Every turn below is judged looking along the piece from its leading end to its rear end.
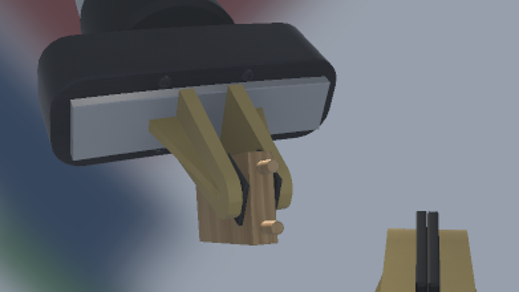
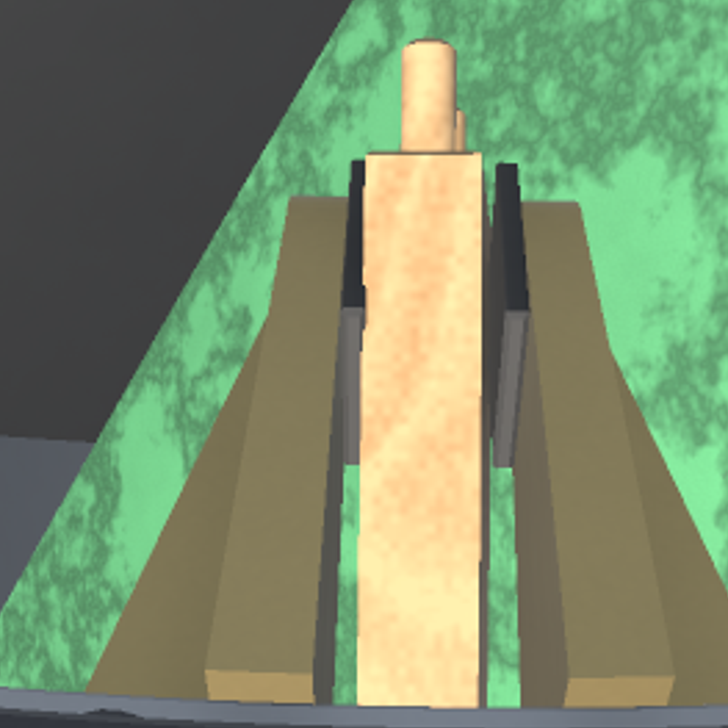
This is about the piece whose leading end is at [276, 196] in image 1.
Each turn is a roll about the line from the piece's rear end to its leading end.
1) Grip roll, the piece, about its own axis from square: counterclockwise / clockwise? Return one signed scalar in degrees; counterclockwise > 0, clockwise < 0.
-5

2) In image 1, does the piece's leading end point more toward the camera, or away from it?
Toward

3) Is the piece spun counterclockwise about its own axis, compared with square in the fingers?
No
